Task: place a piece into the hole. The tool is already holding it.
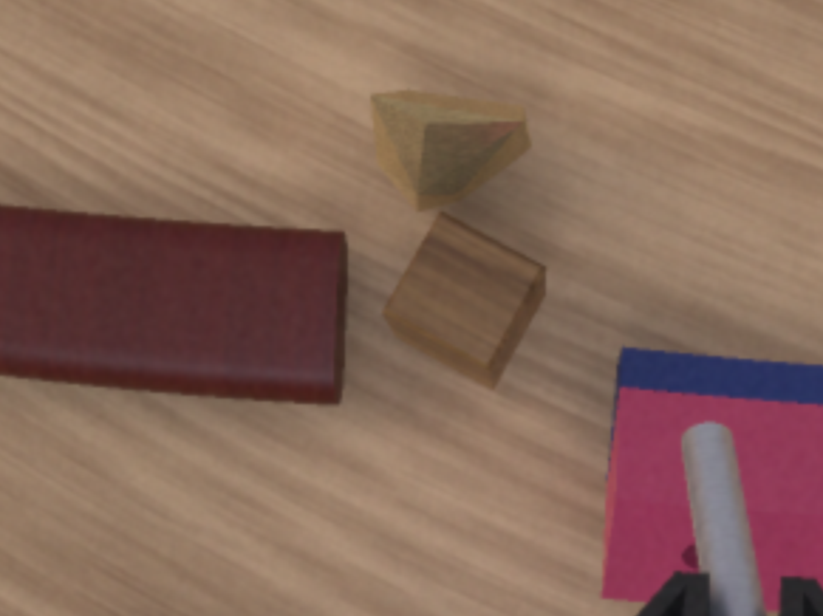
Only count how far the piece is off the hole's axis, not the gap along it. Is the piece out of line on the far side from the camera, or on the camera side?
On the camera side, 43 mm.
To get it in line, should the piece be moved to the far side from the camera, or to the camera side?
To the far side from the camera, 43 mm.
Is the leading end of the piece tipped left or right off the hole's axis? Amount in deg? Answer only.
6° left
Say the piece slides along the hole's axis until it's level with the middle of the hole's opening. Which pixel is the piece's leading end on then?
[705, 364]
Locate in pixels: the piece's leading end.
[707, 440]
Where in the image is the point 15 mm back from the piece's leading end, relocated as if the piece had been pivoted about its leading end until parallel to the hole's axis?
[709, 521]
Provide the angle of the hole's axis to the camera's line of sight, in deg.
49
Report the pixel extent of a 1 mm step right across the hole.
6.3
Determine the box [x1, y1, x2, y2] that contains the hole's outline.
[681, 541, 728, 570]
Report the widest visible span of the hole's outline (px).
46
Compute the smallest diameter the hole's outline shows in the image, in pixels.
29
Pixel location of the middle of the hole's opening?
[704, 556]
